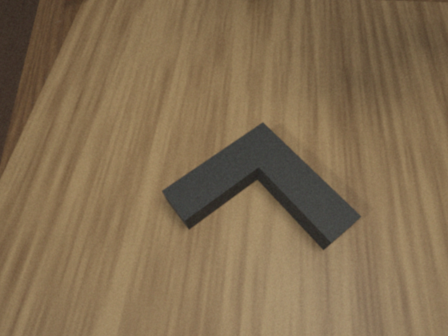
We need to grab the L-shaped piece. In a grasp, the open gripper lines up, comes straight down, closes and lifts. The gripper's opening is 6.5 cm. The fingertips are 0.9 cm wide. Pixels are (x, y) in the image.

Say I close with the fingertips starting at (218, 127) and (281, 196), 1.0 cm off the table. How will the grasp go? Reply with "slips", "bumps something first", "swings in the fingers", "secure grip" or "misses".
bumps something first
